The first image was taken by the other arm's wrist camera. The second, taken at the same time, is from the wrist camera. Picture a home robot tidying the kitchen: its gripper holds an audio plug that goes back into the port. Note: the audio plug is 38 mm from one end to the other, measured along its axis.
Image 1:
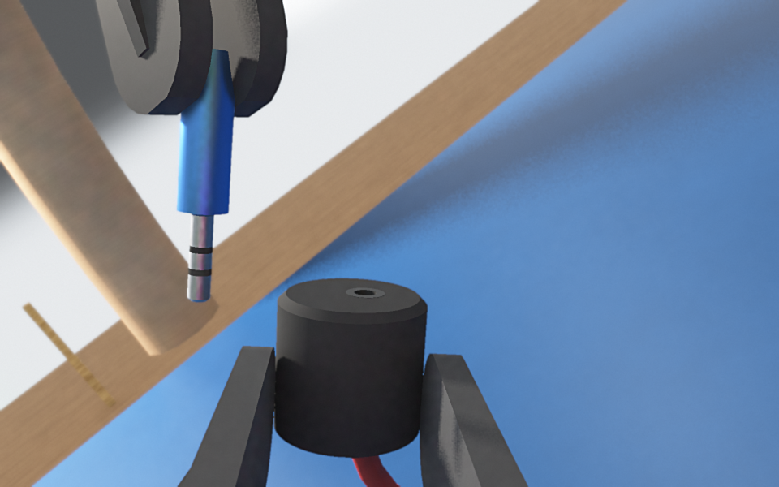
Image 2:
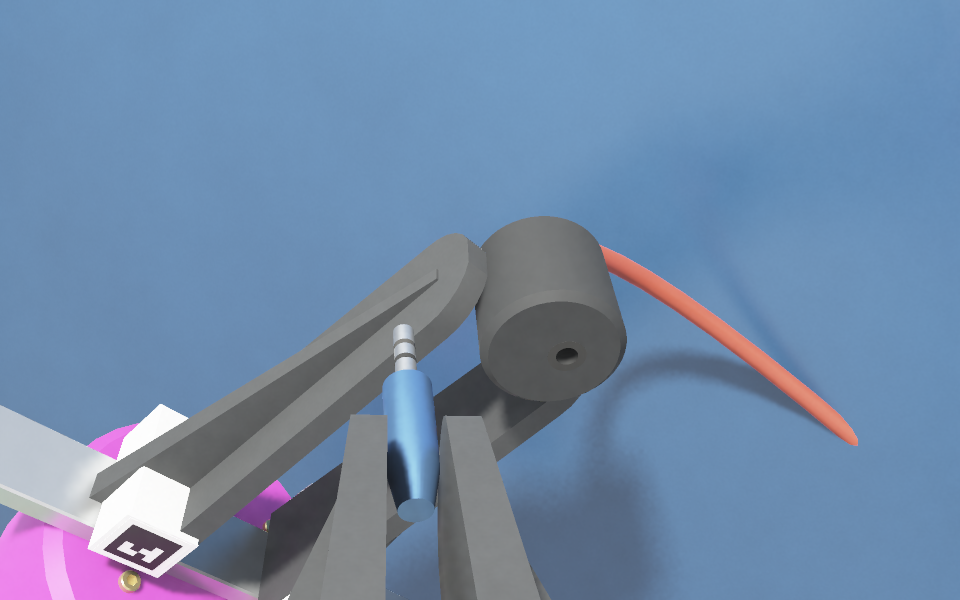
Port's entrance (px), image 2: (567, 356)
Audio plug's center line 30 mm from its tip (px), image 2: (412, 465)

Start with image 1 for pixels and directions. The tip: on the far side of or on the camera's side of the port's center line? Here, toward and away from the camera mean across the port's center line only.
Camera's side

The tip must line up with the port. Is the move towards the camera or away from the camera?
Away
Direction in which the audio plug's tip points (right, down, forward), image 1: [-0.09, 0.98, 0.15]

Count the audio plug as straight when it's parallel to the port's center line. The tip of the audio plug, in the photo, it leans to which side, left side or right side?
left

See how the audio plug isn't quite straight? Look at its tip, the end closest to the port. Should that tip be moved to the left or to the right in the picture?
Right

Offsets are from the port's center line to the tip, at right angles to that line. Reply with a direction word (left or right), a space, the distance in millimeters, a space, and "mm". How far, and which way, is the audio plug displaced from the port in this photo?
left 27.3 mm
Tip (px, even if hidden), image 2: (403, 330)
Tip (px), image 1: (198, 300)
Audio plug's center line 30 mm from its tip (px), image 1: (207, 105)
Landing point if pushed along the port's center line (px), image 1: (198, 309)
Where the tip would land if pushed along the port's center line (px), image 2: (403, 324)
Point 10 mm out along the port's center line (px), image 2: (575, 395)
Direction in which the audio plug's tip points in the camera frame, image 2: [-0.11, -0.62, 0.78]
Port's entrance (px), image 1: (365, 292)
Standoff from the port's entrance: 1.4 mm
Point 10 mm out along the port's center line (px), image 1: (368, 237)

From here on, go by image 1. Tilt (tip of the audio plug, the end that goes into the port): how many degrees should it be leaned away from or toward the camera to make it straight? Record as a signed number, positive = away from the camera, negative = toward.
1.6°

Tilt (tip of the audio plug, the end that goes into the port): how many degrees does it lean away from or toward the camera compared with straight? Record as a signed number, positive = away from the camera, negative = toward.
-1.6°

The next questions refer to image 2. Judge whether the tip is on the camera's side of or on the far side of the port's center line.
Camera's side

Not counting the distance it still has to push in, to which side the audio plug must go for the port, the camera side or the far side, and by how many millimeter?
To the far side, 11.3 mm.
